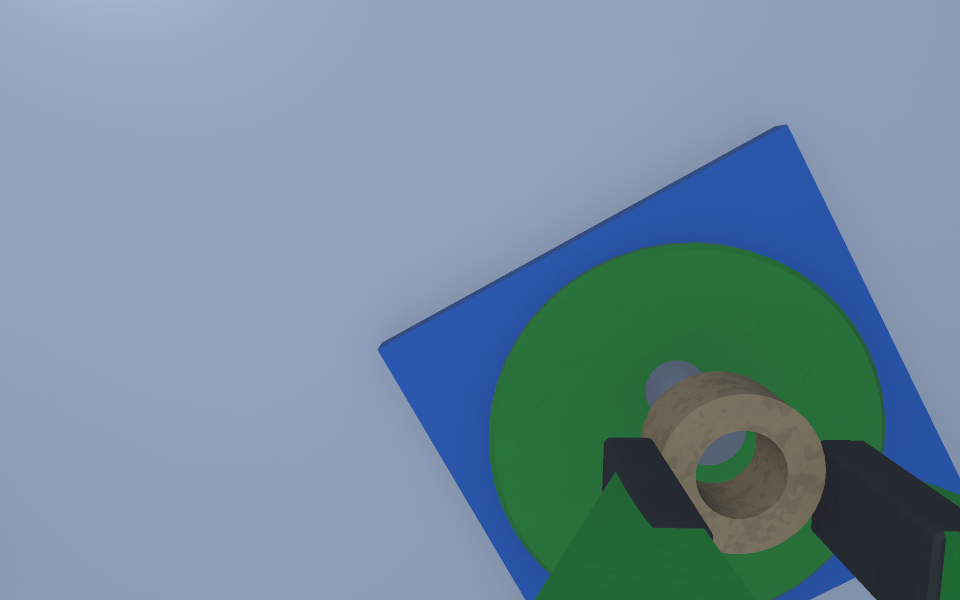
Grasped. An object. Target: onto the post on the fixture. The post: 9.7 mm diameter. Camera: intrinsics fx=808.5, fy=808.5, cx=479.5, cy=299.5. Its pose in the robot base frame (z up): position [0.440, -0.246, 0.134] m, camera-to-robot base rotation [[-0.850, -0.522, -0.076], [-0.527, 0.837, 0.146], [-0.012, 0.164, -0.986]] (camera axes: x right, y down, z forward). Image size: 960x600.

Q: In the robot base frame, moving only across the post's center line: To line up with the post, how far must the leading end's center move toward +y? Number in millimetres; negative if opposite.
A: -1.1

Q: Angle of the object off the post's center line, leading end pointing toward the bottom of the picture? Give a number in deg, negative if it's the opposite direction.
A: 1
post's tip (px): (709, 430)

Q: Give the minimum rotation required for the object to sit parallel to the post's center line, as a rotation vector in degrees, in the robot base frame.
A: [-1, 0, 0]

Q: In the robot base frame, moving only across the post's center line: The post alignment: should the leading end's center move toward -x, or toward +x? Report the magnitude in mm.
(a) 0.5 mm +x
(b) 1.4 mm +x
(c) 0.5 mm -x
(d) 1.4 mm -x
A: b
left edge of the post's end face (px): (673, 430)
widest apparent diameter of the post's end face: 73 px
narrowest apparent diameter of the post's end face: 68 px
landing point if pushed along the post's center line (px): (713, 443)
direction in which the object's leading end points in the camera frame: [0.00, -0.15, 0.99]
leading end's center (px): (714, 443)

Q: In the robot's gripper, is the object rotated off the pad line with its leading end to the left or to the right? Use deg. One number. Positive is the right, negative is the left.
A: 0
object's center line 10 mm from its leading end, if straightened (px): (737, 471)
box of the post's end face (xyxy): [673, 396, 745, 465]
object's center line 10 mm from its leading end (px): (737, 470)

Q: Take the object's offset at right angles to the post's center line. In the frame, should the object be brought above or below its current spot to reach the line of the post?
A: Above

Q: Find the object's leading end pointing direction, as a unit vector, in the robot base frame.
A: [0.00, 0.02, -1.00]

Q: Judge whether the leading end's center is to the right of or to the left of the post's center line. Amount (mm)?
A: 0.6 mm right
